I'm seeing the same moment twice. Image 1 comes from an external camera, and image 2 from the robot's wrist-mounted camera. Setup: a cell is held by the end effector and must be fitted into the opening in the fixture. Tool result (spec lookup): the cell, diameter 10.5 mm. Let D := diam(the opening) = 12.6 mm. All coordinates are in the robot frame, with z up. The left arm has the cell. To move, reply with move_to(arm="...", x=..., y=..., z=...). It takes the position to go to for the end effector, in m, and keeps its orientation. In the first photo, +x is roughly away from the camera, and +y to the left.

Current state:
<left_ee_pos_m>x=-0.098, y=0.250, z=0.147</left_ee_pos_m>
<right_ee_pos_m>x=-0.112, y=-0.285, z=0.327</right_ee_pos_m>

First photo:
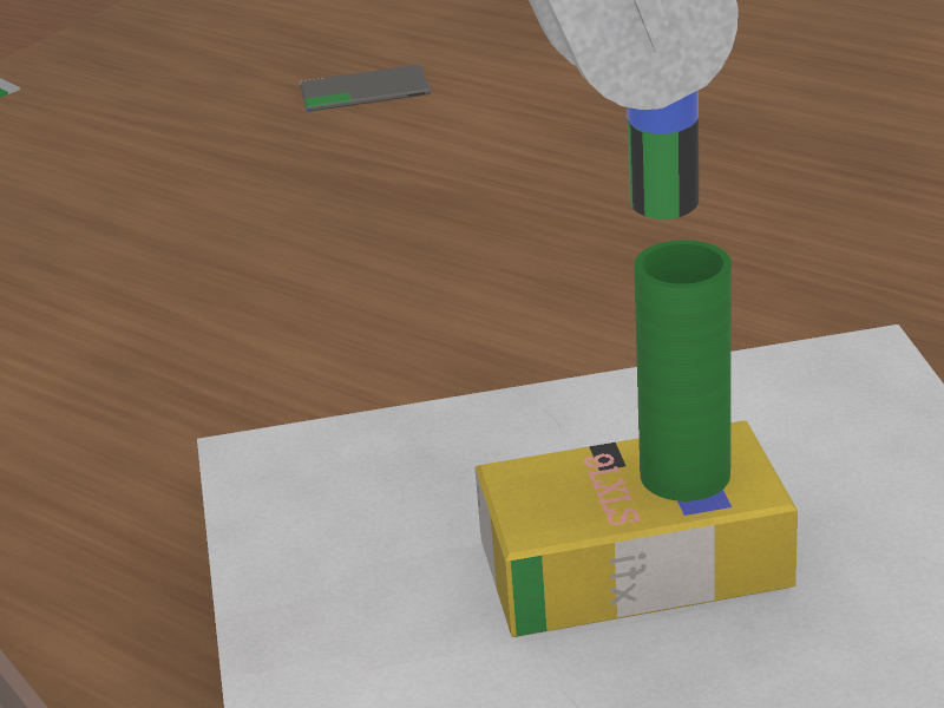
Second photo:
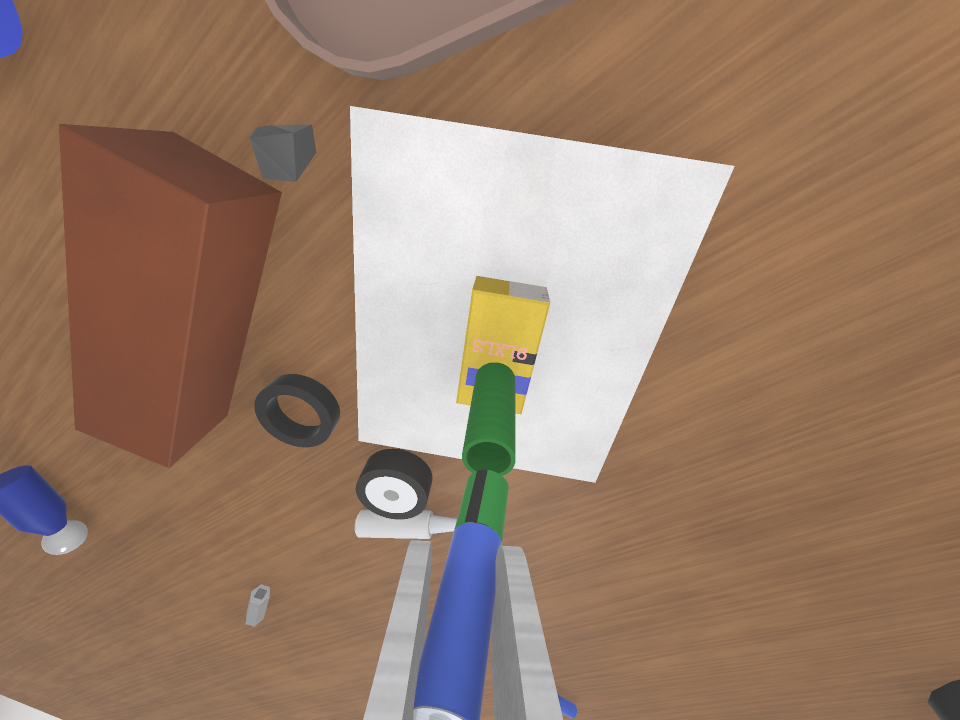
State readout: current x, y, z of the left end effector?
x=-0.098, y=0.250, z=0.147

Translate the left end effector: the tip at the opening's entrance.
move_to(arm="left", x=-0.097, y=0.247, z=0.136)

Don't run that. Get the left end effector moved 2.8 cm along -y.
move_to(arm="left", x=-0.098, y=0.222, z=0.147)
